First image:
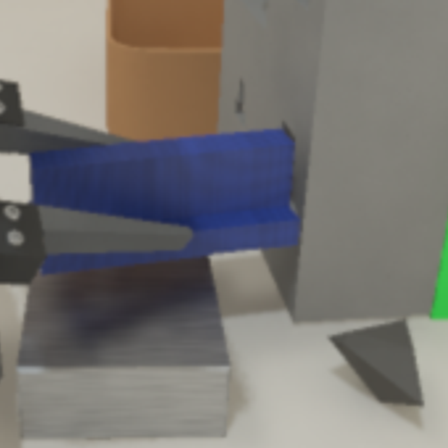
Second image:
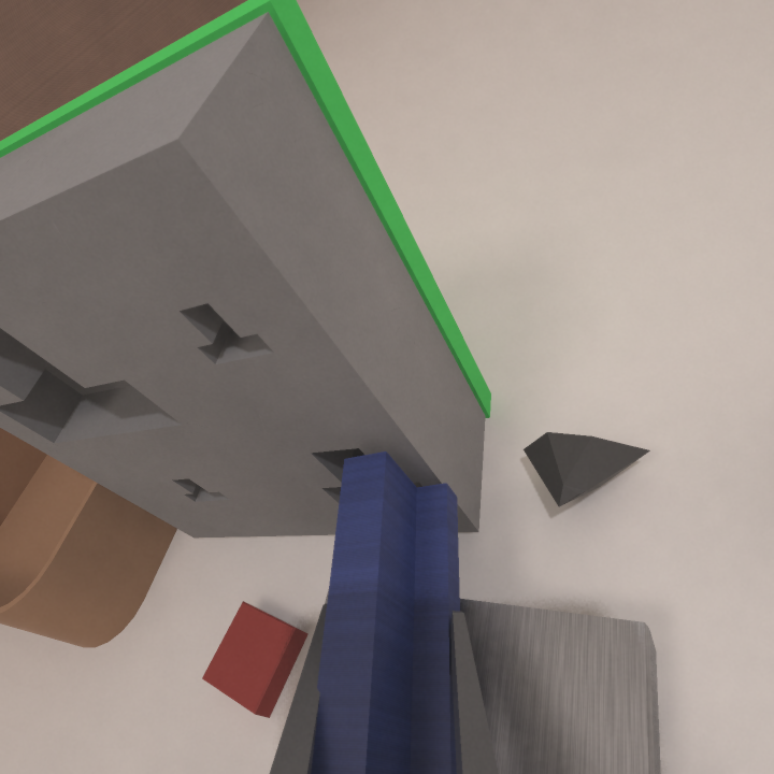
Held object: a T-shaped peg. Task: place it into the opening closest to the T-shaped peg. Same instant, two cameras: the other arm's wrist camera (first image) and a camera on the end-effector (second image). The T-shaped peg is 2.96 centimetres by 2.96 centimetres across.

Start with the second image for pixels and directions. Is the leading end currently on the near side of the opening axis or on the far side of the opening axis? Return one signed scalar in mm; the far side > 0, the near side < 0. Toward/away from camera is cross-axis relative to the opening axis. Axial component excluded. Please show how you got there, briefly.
The second image: leading end at (388, 481), opening at (361, 478)
The first image: leading end at (283, 179), opening at (284, 175)
Let g be the gap along the axis, d the offset away from the second image's camera, and s the offset to the right in the second image
s ≈ 7.7 mm
In the second image it looks -0.8 mm out along the axis: 0.91 g + 0.42 d - 0.01 s = -0.8
In the first image it looks 1.3 mm across the axis (down is positive): 0.54 d + 0.84 s = 1.3
Solving: g = 3.6 mm, d = -9.6 mm
=> -9.6
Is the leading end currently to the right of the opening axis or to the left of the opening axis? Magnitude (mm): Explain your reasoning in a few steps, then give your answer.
Leading end at (388, 481), opening at (361, 478)
Gap along the axis ≈ 3.8 mm
Pushed straight in, it lands at (390, 468)
Its miss has a component of 26.7 px right
Scale that way ≈ 3.48 px/mm
Offset = 26.7 / 3.48 = 7.7 mm
=> 7.7 mm right
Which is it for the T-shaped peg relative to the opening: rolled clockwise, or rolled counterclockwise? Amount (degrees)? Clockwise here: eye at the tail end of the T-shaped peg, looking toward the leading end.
1 degree clockwise
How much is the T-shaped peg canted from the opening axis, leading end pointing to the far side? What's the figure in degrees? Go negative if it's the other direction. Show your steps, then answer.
If it were straight, the T-shaped peg would be seen about 65° from end-on
It's seen about 63° from end-on
Its tail end leans 65 - 63 = 2° to the near side, so its leading end points to the far side
=> 2
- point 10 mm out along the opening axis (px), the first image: (254, 176)
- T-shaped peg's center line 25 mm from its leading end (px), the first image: (206, 187)
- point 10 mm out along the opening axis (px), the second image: (355, 510)
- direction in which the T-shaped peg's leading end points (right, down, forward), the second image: [0.06, -0.79, 0.61]
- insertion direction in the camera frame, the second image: [0.15, -0.80, 0.58]
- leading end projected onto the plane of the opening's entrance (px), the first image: (295, 179)
